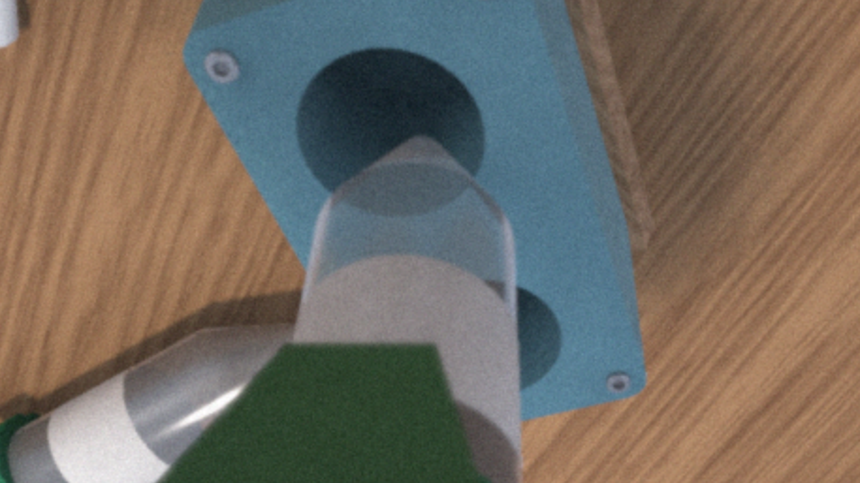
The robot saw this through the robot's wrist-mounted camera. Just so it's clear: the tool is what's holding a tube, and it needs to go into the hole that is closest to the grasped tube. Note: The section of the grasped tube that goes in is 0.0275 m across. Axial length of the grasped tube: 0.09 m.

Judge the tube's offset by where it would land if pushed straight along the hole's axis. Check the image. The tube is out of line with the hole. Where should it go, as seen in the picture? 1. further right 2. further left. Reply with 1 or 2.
2
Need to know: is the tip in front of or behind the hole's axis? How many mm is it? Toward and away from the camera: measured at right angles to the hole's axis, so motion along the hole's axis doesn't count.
In front, 1.1 mm
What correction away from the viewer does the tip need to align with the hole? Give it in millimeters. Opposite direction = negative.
1.1
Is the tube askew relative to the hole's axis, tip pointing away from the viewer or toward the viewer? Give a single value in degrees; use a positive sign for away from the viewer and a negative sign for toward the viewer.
2
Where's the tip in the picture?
(422, 156)
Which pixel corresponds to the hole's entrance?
(391, 138)
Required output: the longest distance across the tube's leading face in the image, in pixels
45 px
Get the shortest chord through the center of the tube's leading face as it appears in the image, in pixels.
40 px
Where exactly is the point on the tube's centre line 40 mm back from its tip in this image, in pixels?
(409, 323)
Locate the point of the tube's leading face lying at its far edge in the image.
(420, 176)
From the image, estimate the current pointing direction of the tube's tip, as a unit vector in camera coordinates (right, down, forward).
[-0.02, -0.74, 0.67]
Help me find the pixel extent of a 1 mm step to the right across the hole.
6.4
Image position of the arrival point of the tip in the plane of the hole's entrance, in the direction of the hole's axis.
(424, 136)
